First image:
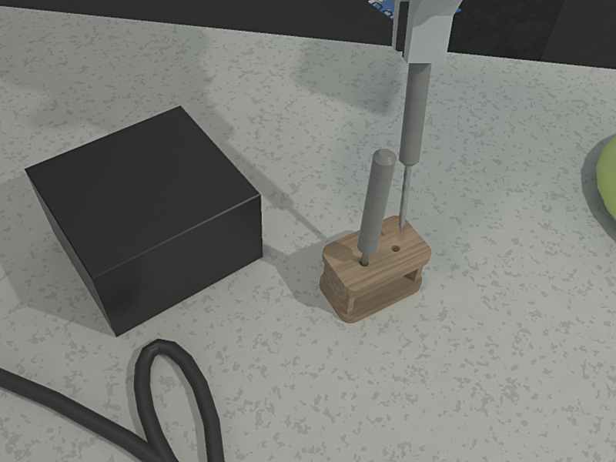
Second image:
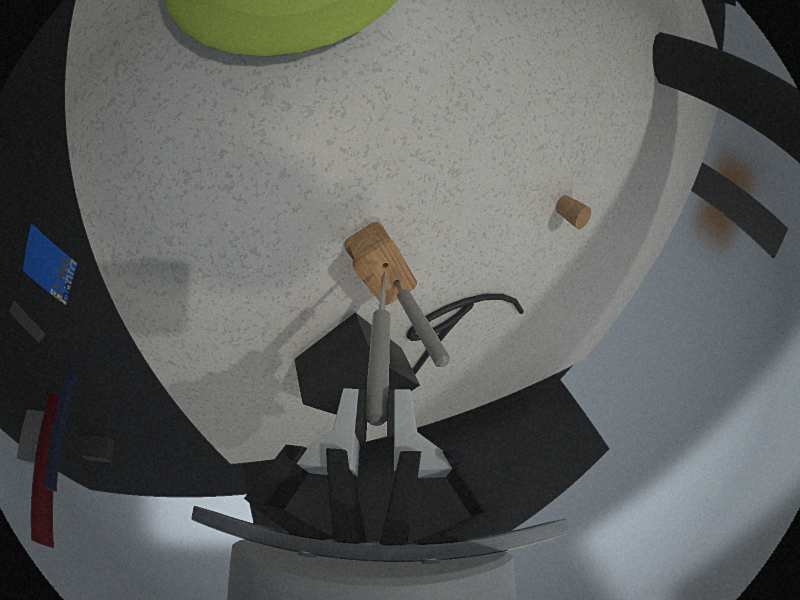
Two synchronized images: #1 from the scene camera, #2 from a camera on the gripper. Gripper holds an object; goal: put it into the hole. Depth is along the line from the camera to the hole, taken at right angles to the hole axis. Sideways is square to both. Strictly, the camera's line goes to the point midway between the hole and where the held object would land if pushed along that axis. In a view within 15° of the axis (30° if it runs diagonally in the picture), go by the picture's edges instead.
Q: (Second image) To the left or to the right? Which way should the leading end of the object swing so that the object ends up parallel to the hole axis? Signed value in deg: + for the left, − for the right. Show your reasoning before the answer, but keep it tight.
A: Leading end at (384, 272)
50 mm back along its center line: (380, 339)
If it were straight, that would be at (419, 334)
The difference has a component of 35.7 px to the left
At about 2.17 px/mm, that's 35.7 / 2.17 = 16.5 mm
Its back end leans asin(16.5 / 50) = 19° that way, so its leading end points to the right
=> 19
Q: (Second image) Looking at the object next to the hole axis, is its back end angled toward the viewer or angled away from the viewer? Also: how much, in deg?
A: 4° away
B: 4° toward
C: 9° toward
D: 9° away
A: C
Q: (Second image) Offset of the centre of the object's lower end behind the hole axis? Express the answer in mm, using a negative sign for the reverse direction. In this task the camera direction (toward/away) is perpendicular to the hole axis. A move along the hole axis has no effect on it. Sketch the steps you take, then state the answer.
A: The second image: leading end at (384, 272), hole at (385, 265)
The first image: leading end at (400, 231), hole at (395, 248)
Let g be the gap along the axis, d the offset away from the second image's camera, and s the offset to the right in the second image
s ≈ -2.5 mm
In the second image it looks 3.0 mm out along the axis: 0.65 g + 0.76 d + 0.01 s = 3.0
In the first image it looks 7.9 mm out along the axis: 0.62 g - 0.54 d - 0.57 s = 7.9
Solving: g = 8.0 mm, d = -2.8 mm
=> -2.8
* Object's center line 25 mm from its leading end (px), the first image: (406, 181)
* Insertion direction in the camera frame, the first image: [-0.04, 0.62, 0.78]
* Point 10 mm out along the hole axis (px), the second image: (390, 275)
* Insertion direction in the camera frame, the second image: [-0.36, -0.64, 0.67]
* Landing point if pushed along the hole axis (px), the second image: (380, 264)
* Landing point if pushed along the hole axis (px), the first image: (397, 242)
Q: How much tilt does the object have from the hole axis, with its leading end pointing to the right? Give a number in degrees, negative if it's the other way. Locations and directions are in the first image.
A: 7
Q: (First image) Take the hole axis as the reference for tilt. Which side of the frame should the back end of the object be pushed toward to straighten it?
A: Right
